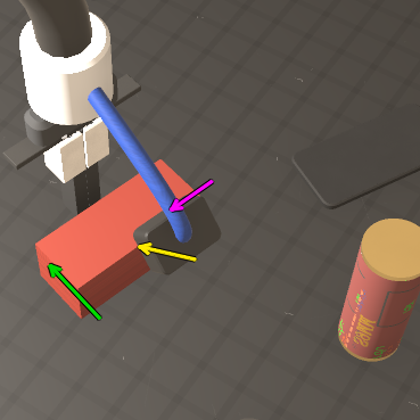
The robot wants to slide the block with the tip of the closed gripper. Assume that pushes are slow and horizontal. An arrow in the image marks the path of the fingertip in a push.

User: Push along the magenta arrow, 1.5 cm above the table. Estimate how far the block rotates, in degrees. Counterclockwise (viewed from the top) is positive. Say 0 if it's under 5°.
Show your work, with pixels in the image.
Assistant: The push goes from [211, 181] to [171, 209].
In the image, it goes mostly left.
The center of mass is at [121, 237]. Projected to the push's height, it's at [122, 244].
The push's line passes through the center of mass.
Pushing left, through the center of mass, slides it with almost no turn.
Answer: 0
